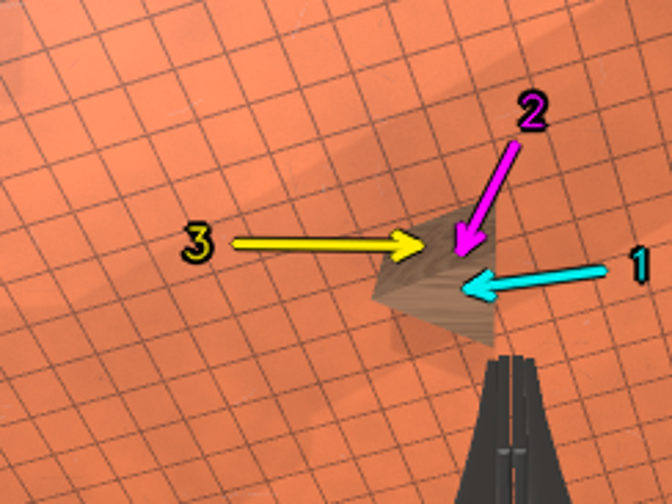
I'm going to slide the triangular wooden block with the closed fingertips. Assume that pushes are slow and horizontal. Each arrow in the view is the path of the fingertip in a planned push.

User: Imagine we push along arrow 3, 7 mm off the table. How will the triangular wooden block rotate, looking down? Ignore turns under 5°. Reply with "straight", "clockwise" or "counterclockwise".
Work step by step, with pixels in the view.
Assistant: The push goes from (236, 243) to (417, 245).
In the view, it goes mostly right.
The center of mass is at (457, 266). Projected to the push's height, it's at (459, 246).
The push's line passes through the center of mass.
Pushing right, through the center of mass, slides it with almost no turn.
Answer: straight
